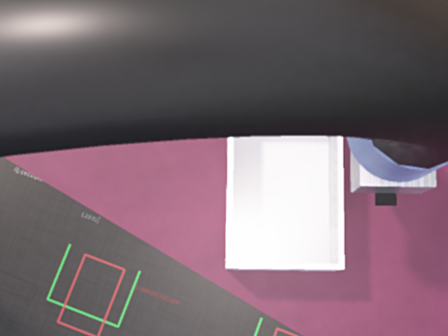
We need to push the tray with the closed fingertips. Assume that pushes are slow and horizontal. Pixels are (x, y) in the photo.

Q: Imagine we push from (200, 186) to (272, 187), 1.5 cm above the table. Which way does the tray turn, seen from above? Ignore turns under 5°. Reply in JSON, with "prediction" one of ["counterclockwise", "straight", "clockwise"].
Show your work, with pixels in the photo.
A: In the photo, it goes mostly right.
The center of mass is at (281, 188).
The push's line passes through the center of mass.
Pushing right, through the center of mass, slides it with almost no turn.
Answer: {"prediction": "straight"}
